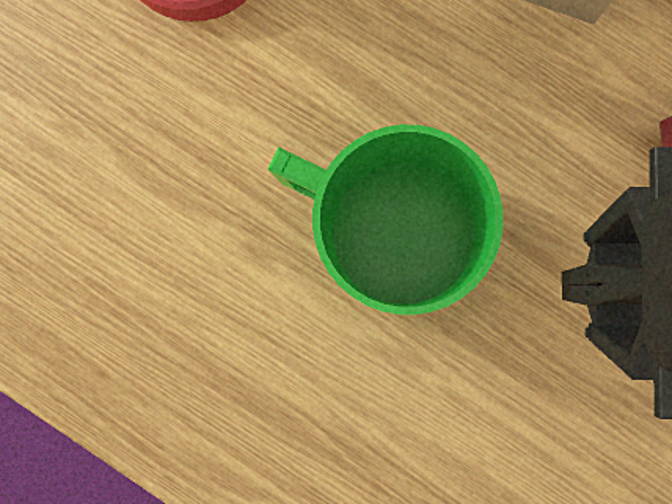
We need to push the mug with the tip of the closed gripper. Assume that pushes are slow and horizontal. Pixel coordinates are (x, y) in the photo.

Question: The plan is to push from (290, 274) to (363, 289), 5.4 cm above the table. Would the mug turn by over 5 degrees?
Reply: Yes.
